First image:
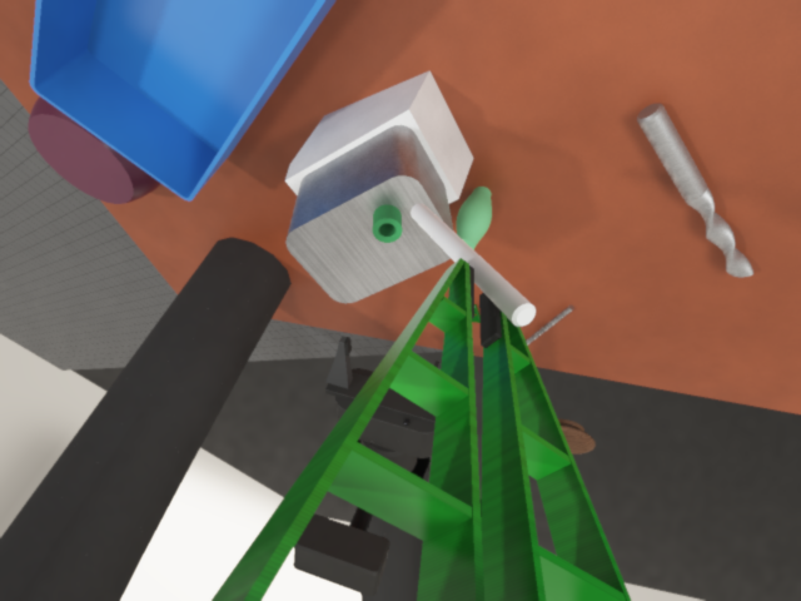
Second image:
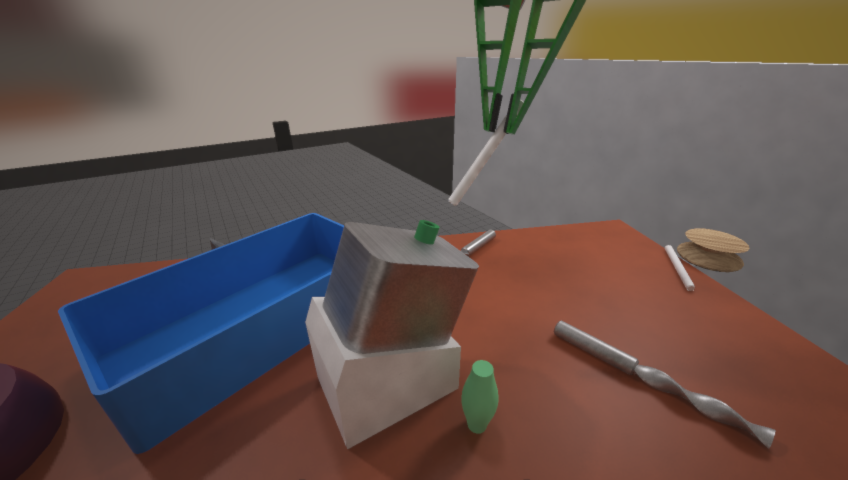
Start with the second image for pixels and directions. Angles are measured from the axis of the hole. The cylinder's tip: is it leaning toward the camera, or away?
toward
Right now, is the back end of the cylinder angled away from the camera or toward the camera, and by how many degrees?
Away from the camera, 14 degrees
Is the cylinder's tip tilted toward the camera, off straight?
Yes.
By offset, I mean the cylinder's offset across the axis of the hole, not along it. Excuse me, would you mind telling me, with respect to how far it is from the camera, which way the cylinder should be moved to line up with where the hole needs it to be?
Nearer the camera
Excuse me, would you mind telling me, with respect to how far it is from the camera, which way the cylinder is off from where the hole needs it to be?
Too far from the camera
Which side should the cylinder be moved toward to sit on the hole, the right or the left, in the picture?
left
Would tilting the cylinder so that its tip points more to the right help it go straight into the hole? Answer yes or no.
yes
